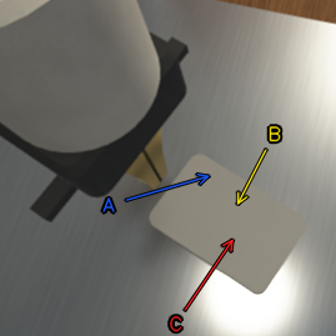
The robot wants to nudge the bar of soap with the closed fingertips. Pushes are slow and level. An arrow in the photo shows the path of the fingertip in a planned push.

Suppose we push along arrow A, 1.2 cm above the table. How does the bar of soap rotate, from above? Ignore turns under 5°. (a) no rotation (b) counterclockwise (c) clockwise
c
